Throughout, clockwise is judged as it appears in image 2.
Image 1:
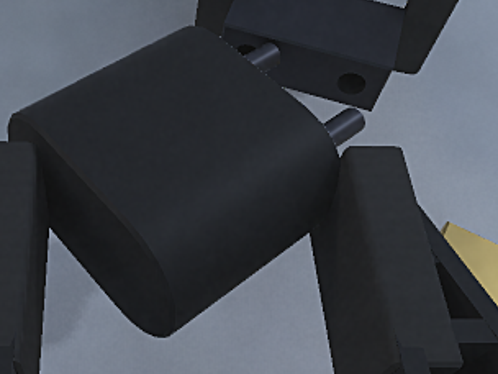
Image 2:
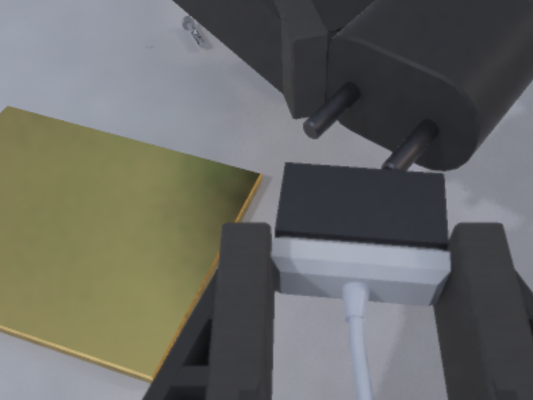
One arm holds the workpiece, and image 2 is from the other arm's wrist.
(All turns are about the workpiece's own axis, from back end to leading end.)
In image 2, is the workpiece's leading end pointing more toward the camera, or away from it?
toward
